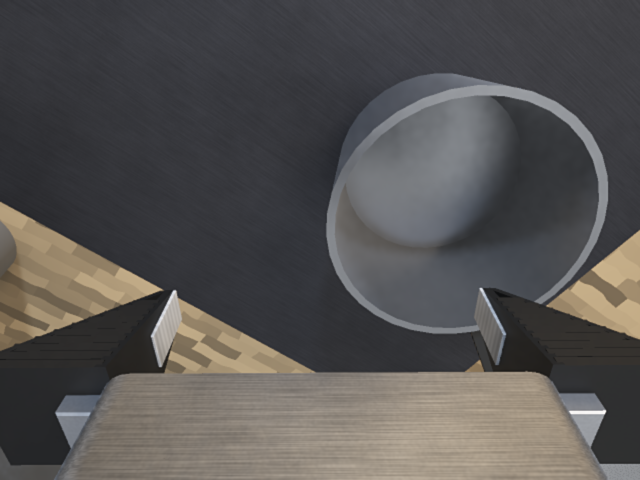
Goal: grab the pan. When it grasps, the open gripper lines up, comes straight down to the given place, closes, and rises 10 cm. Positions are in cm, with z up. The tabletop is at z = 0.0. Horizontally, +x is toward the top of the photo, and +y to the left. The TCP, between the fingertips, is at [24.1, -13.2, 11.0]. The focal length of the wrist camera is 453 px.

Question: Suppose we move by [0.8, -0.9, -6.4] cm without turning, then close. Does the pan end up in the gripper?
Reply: Yes
